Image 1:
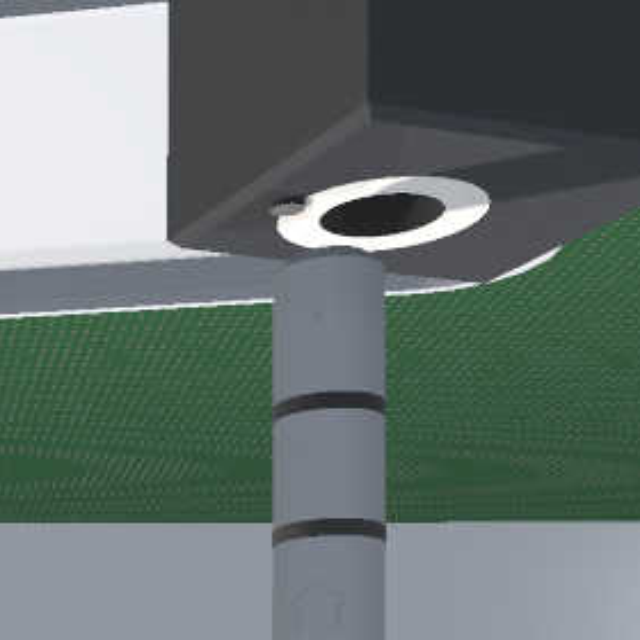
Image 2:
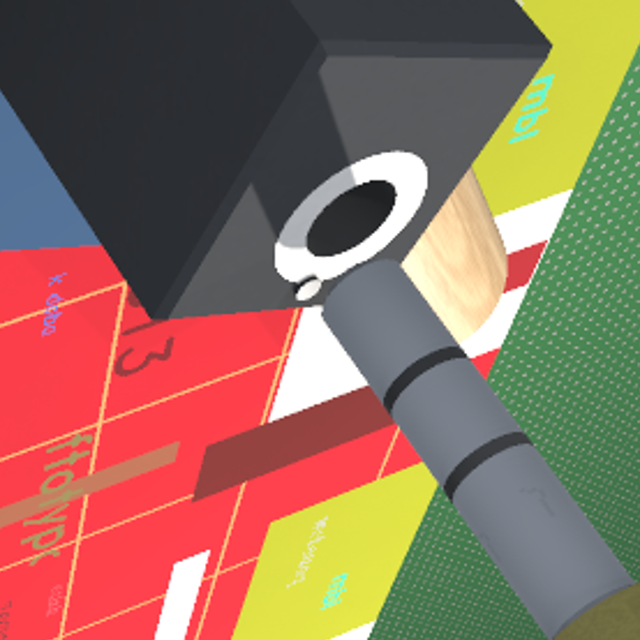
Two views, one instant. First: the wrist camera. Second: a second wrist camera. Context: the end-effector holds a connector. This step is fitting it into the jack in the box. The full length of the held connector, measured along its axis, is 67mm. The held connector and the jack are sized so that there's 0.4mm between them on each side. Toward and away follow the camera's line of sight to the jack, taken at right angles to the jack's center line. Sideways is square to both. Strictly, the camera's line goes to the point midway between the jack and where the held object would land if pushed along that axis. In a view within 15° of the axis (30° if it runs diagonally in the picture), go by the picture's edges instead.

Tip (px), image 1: (328, 258)
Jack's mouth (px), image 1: (381, 215)
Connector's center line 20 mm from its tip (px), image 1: (328, 587)
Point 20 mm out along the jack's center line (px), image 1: (381, 542)
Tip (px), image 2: (354, 282)
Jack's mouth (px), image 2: (351, 218)
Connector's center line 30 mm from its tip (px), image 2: (604, 628)
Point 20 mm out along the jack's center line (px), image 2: (513, 440)
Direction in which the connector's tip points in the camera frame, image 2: [-0.46, -0.79, 0.40]
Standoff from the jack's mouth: 2.9 mm
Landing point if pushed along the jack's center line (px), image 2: (333, 253)
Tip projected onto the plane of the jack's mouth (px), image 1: (329, 212)

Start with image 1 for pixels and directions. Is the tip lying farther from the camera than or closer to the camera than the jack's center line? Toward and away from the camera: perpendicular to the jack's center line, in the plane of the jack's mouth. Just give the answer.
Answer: Closer

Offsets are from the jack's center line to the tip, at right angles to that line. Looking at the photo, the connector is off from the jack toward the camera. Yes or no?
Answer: Yes

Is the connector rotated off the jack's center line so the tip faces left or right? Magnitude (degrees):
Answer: 0.0°

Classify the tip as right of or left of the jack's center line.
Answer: Left

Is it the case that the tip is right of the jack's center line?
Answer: No
